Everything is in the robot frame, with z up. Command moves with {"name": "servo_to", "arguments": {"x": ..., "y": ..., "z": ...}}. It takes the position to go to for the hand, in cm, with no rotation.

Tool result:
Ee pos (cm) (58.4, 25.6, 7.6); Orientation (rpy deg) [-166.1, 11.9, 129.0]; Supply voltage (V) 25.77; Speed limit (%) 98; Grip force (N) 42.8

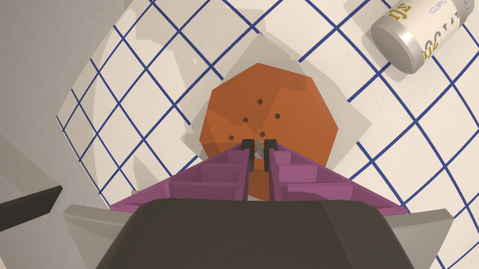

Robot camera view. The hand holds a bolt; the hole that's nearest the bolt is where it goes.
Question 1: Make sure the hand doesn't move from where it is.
{"name": "servo_to", "arguments": {"x": 58.4, "y": 25.6, "z": 7.6}}

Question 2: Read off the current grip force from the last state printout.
42.8 N
